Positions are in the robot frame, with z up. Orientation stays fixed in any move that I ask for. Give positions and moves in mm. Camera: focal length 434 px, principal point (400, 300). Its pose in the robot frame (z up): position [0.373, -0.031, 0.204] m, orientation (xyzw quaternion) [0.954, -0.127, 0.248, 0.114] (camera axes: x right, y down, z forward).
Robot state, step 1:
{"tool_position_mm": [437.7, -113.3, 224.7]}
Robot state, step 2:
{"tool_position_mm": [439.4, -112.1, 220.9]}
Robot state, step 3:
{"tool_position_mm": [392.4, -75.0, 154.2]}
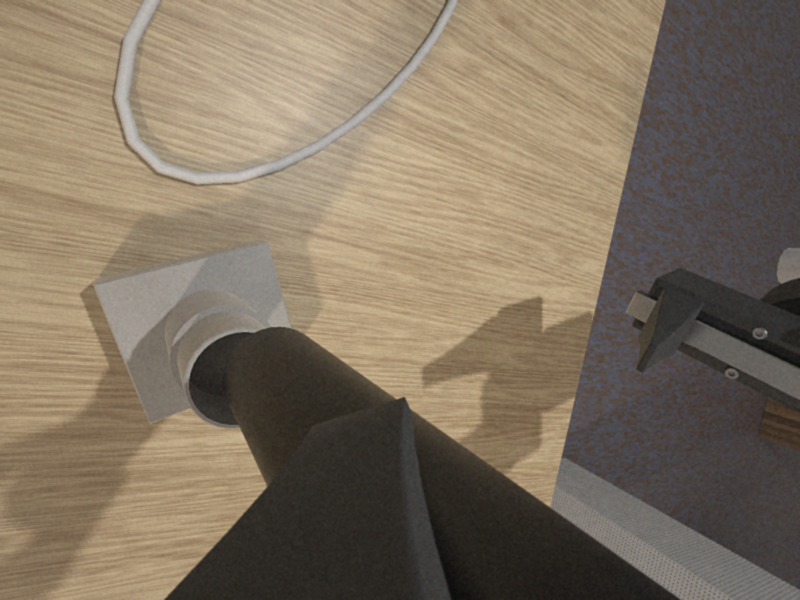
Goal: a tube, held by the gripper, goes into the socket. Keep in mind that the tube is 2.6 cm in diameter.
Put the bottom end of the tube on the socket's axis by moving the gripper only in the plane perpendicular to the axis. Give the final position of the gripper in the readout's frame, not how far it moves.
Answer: [385.3, -76.9, 154.2]
